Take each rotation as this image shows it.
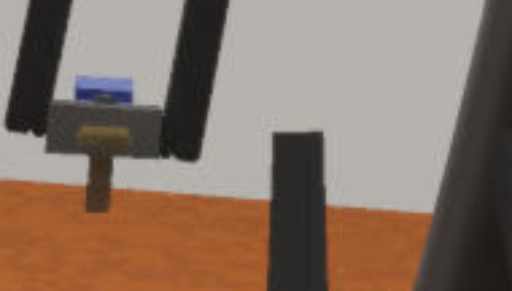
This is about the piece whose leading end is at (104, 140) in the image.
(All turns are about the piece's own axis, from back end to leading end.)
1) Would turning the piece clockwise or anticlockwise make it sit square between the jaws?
clockwise
